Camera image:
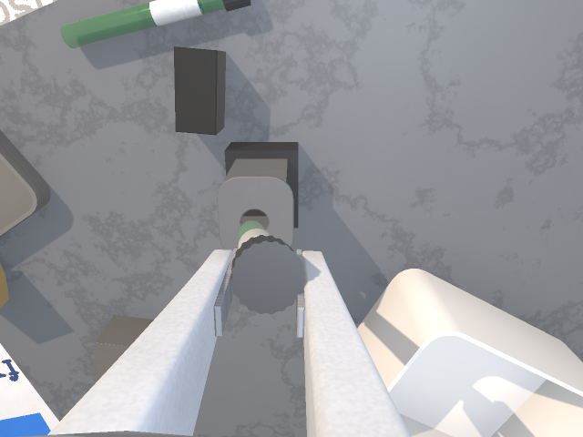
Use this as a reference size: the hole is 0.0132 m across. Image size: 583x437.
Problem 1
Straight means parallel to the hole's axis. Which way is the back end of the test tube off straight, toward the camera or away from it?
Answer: Toward the camera, by 19.5°.
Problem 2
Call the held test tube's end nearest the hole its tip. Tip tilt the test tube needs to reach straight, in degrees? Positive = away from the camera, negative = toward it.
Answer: -19.5°
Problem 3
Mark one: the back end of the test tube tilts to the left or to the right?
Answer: right
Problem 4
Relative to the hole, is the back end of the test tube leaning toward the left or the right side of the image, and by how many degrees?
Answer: Toward the right side, 3.0 degrees
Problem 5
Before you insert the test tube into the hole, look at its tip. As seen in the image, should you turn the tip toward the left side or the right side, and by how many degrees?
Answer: The right side, 3.0 degrees
